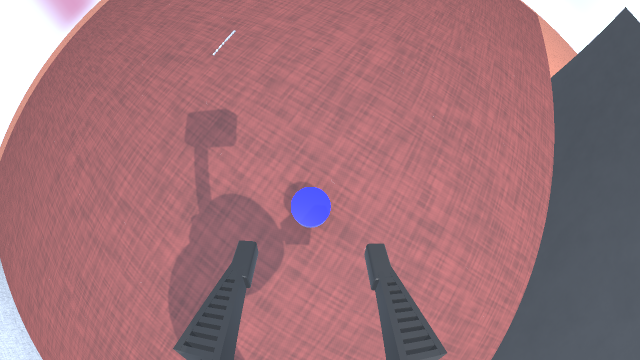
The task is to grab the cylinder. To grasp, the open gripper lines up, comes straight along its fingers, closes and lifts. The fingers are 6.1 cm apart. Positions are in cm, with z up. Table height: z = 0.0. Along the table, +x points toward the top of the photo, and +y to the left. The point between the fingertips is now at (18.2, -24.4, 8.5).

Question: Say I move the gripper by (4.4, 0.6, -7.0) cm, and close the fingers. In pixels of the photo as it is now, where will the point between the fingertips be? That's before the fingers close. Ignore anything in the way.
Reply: (305, 196)

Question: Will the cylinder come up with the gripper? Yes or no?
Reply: Yes

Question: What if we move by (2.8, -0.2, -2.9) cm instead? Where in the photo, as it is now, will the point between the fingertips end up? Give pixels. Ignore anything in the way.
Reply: (313, 207)

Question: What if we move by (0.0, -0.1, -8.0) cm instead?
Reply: (313, 246)

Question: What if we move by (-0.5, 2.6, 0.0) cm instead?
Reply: (265, 257)

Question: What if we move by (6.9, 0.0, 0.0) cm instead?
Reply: (312, 136)
